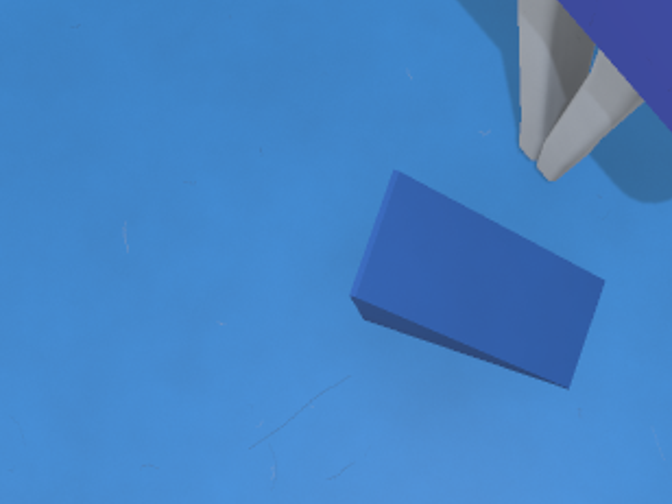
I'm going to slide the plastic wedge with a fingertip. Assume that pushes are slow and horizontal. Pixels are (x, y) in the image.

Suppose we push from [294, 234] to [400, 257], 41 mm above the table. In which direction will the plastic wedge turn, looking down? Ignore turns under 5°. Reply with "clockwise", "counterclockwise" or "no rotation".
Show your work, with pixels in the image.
In the image, it goes mostly right.
The center of mass is at [454, 281]. Projected to the push's height, it's at [455, 267].
The push's line passes through the center of mass.
Pushing right, through the center of mass, slides it with almost no turn.
Answer: no rotation
